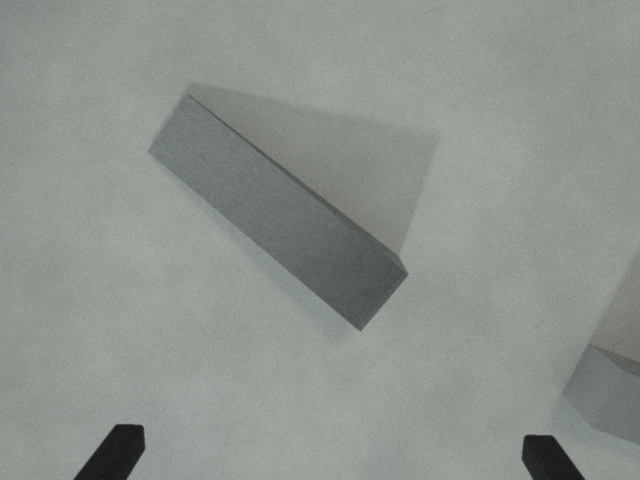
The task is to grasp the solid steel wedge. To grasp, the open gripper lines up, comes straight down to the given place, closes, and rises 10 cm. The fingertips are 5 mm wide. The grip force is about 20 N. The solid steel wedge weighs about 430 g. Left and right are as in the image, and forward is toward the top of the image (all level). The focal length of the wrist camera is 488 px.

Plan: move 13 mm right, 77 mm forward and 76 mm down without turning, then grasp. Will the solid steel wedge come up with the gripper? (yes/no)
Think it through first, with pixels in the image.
Open fingertips: [237, 148] and [500, 150]
Their height above the table: 15 mm
Way in: clear.
Between the pads: nothing. They close 2 mm short of it.
Answer: no
